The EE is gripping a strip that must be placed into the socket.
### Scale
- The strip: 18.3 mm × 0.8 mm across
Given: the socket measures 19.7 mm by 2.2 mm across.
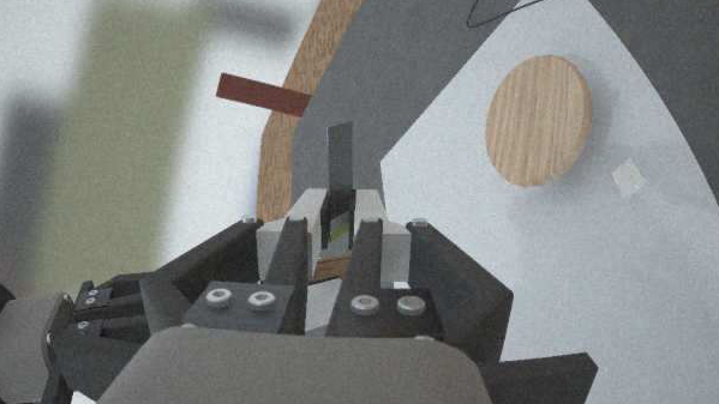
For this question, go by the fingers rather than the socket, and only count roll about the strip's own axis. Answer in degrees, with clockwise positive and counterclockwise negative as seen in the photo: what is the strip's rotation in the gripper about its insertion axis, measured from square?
+30°

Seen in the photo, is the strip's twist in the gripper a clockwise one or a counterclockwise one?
It's a clockwise twist.

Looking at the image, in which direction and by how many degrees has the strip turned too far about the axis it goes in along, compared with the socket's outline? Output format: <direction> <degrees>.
counterclockwise 34

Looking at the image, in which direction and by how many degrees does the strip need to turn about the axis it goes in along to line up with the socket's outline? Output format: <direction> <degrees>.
clockwise 34

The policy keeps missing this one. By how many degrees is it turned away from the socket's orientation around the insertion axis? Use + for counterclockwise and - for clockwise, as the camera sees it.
34°

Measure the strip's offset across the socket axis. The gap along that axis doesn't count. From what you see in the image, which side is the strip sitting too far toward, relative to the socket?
The right

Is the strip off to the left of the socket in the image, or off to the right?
It's off to the right.

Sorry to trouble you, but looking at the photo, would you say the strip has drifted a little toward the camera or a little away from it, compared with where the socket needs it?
away

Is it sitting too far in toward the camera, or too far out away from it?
Too far out away from it

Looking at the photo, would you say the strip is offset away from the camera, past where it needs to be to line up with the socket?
Yes

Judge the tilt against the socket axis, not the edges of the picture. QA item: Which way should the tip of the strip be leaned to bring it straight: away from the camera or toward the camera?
The tip should be leaned 4° toward the camera.

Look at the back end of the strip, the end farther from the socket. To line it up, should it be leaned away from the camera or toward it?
Away
